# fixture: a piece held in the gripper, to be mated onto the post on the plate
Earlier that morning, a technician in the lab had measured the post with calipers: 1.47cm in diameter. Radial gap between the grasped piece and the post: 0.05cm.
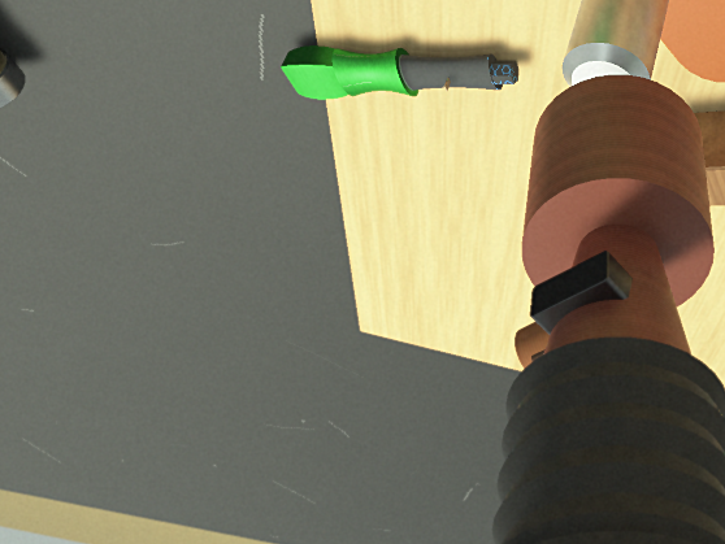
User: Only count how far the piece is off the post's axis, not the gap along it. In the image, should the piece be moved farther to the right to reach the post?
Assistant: No
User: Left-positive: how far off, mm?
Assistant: -4.6 mm
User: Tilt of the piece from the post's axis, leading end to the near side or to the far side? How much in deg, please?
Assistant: 17° to the far side
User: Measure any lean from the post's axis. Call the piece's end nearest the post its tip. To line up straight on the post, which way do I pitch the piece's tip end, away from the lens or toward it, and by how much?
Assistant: Toward the lens, 17°
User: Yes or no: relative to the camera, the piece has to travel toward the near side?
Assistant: No
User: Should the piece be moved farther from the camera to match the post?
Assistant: Yes
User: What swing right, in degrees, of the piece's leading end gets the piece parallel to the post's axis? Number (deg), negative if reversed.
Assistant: +8
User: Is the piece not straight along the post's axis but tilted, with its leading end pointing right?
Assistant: no
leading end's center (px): [617, 146]
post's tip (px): [603, 84]
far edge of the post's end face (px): [598, 105]
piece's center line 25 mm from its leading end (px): [617, 255]
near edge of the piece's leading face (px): [633, 74]
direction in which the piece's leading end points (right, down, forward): [0.01, -0.67, 0.74]
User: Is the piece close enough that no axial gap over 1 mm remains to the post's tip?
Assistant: no
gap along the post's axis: 13.9 mm
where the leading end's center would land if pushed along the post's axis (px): [634, 80]
